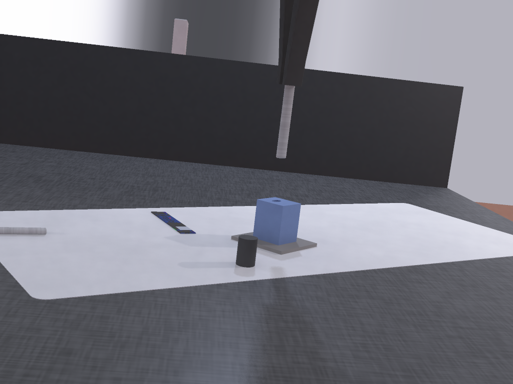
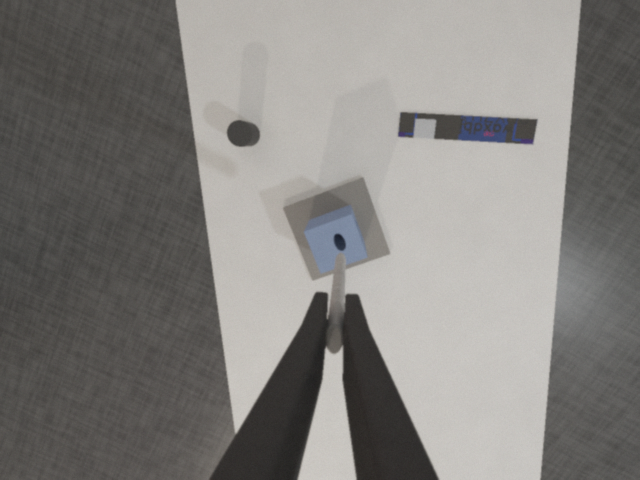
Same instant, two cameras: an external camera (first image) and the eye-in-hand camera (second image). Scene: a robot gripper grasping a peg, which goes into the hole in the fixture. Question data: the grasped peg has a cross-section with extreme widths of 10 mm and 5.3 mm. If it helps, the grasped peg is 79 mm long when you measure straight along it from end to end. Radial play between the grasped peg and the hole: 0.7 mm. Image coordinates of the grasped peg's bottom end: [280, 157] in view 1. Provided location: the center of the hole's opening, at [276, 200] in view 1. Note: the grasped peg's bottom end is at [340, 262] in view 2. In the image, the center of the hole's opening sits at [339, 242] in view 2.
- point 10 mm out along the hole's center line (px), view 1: [277, 190]
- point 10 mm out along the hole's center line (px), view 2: [339, 246]
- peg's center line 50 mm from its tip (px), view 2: [337, 301]
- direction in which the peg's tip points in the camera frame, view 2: [0.08, -0.24, 0.97]
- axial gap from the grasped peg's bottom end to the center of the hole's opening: 40.2 mm
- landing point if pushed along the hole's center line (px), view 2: [341, 241]
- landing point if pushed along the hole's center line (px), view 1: [275, 200]
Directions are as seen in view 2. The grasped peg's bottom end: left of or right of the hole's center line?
right
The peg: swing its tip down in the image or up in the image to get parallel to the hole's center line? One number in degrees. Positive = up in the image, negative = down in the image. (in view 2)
0.2
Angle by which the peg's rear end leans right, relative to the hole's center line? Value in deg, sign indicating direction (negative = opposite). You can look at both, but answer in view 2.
-0.8
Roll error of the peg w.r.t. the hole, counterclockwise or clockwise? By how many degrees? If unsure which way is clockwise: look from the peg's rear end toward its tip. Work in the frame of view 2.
clockwise, 23.2 deg
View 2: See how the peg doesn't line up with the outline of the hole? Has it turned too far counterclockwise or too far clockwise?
clockwise
